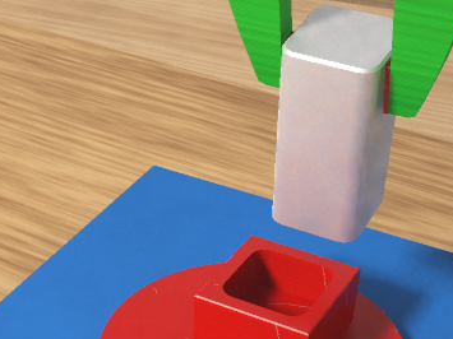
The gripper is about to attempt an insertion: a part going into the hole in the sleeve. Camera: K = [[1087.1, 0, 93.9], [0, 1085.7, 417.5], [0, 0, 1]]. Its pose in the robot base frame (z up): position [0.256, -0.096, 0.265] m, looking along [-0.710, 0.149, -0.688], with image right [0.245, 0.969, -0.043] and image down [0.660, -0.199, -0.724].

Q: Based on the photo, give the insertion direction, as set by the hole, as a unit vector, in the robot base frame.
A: [0.00, 0.00, -1.00]
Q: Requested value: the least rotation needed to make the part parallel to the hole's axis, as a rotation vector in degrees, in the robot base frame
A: [-3, -5, 0]
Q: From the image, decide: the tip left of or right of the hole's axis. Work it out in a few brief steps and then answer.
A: Tip at (327, 208), hole at (278, 281)
Gap along the axis ≈ 18.4 mm
Pushed straight in, it lands at (320, 261)
Its miss has a component of 40.2 px right
Scale that way ≈ 3.47 px/mm
Offset = 40.2 / 3.47 = 11.6 mm
So: Right
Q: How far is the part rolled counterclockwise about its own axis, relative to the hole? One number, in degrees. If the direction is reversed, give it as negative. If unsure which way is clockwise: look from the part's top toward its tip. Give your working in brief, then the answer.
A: Across its tip, its midline runs from (288, 196) to (367, 220)
Matched to the hole, that would run from (288, 196) to (367, 221)
So it's rolled about 1° counterclockwise
So: 1
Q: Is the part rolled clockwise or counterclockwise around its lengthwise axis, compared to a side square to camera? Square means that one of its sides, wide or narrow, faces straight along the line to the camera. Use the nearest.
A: Clockwise
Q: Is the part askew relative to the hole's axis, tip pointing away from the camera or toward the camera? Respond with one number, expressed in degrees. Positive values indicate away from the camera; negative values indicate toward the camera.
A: 6
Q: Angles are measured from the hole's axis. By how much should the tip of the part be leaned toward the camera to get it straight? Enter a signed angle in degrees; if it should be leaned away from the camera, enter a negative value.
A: 6°
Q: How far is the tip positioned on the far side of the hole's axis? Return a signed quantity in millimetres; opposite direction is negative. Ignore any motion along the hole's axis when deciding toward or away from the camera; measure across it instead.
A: 11.4
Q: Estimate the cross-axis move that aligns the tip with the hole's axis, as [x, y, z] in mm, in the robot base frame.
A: [5.3, -15.4, 0.0]
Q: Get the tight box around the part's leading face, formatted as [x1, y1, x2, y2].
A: [270, 173, 384, 246]
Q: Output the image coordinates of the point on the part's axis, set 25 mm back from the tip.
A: (335, 133)
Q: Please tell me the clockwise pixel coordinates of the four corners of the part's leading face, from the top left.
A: (305, 173), (384, 196), (350, 246), (270, 221)
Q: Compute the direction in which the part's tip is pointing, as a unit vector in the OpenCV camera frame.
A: [0.08, 0.65, 0.76]
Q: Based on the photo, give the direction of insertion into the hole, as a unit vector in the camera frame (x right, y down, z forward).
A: [0.04, 0.72, 0.69]
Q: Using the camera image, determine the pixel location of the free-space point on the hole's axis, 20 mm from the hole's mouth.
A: (283, 223)
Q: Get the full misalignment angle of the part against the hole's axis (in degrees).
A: 6°
